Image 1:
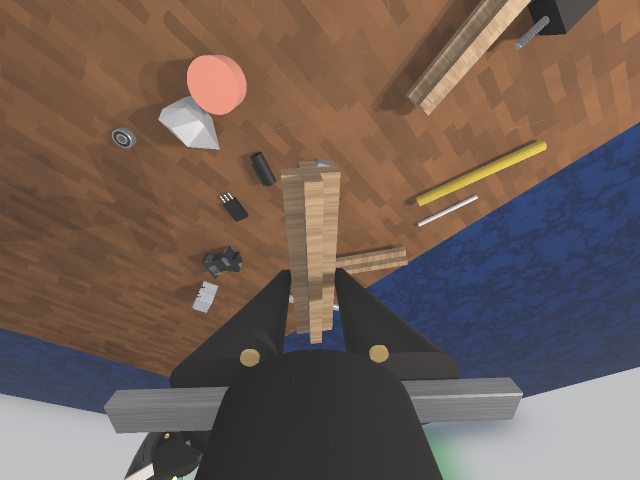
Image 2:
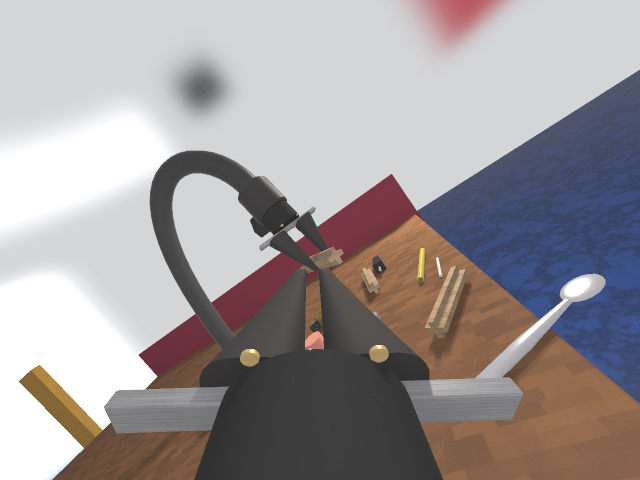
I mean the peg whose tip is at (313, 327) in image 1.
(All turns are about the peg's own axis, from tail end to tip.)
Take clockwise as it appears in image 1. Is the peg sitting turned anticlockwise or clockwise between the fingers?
anticlockwise
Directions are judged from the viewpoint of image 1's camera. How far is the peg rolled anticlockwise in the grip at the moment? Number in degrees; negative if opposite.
6
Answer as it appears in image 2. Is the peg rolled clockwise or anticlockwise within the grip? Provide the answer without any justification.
clockwise
